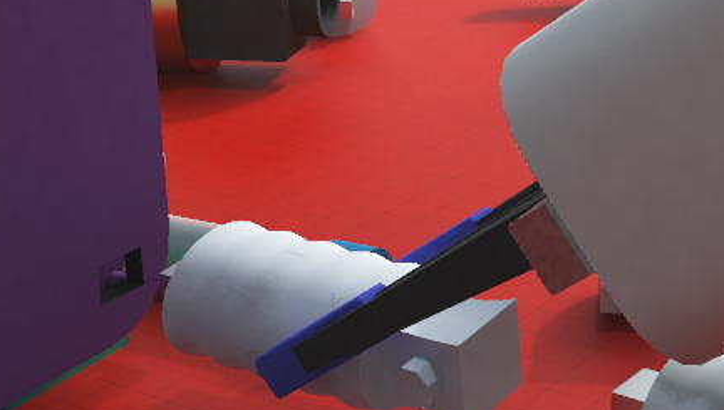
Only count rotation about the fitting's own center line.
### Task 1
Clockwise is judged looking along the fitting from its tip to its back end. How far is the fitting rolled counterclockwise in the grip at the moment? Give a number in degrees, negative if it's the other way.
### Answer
-6
